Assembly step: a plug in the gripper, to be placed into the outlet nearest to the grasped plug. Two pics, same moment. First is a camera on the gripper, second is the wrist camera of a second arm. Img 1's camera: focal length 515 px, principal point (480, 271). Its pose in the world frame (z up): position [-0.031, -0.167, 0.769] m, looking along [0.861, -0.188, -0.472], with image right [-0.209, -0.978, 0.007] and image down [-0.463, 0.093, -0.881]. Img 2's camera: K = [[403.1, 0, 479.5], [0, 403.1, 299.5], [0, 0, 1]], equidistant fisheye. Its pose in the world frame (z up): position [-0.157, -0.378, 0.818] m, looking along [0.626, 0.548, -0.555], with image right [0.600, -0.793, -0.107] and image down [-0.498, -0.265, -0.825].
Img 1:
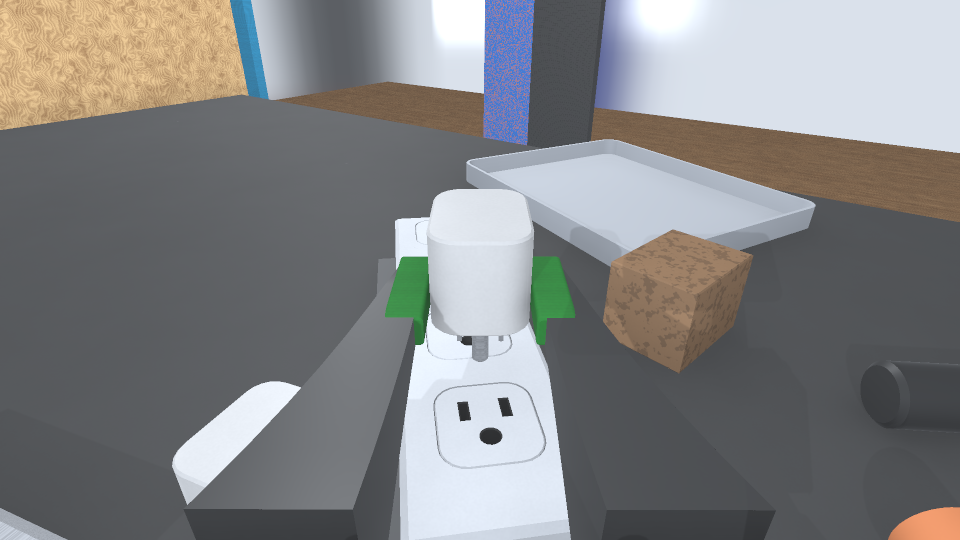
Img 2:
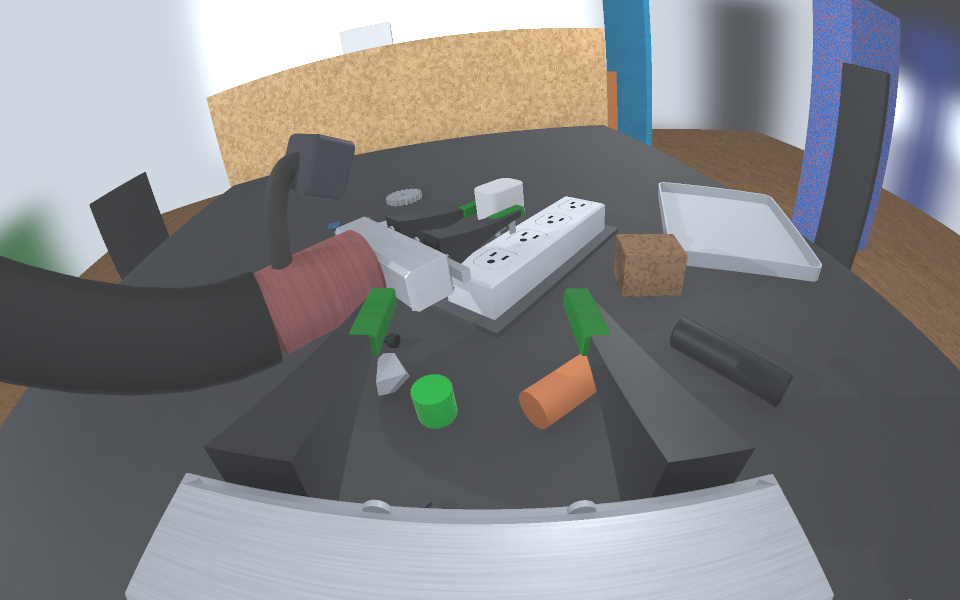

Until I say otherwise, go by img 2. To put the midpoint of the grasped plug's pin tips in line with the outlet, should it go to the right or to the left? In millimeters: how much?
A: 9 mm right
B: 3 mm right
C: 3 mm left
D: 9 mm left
D
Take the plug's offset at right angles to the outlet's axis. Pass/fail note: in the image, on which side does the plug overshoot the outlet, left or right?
Right
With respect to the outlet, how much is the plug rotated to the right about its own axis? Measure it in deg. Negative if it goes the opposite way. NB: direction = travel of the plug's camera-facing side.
-8.7
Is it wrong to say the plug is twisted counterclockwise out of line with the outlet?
Yes
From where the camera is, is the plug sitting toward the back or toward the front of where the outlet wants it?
back
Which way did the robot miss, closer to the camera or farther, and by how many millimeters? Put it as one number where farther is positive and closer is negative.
+10 mm
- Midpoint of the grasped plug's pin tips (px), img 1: (480, 345)
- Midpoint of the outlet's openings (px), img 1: (487, 421)
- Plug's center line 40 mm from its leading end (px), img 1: (480, 223)
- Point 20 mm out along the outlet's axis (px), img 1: (488, 367)
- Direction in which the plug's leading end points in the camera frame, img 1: [0.00, 0.88, 0.48]
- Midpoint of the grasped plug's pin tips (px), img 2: (503, 233)
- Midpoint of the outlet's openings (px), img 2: (495, 258)
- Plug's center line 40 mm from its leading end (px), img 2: (498, 188)
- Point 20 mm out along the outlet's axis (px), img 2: (493, 237)
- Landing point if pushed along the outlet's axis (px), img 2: (504, 251)
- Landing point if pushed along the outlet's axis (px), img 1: (479, 390)
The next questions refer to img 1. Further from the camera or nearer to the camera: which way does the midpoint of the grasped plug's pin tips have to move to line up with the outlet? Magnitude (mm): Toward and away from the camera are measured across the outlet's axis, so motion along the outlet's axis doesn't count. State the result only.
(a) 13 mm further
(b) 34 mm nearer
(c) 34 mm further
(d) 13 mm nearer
d
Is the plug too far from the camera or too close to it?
Too far from the camera, by 13 mm.
